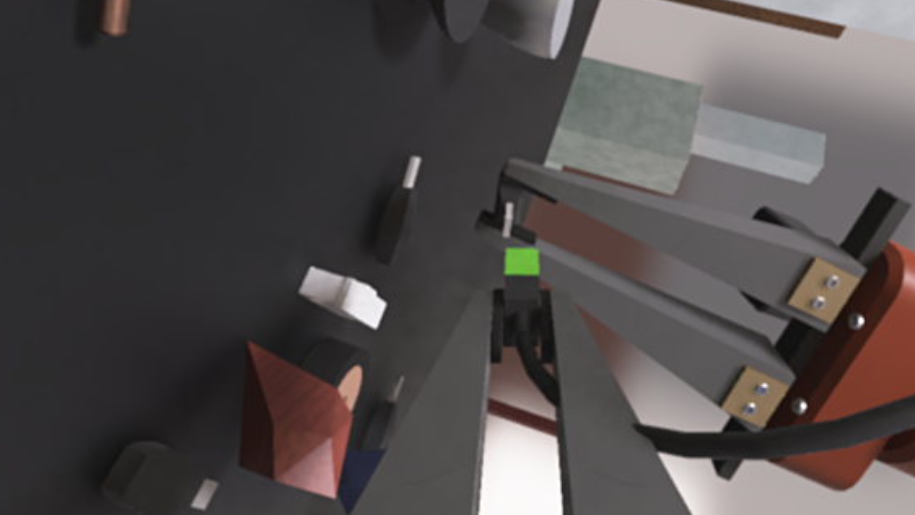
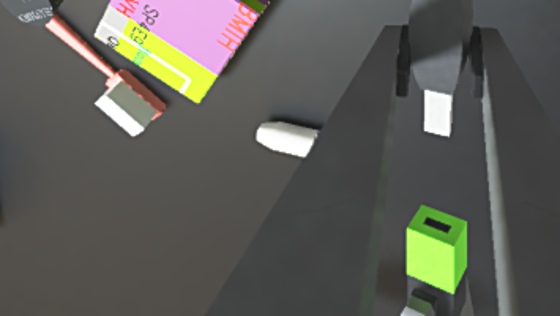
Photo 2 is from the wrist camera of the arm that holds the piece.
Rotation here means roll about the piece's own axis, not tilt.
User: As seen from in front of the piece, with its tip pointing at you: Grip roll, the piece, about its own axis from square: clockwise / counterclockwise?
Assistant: counterclockwise
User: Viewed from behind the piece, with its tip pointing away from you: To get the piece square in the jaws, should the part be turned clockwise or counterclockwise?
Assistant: counterclockwise
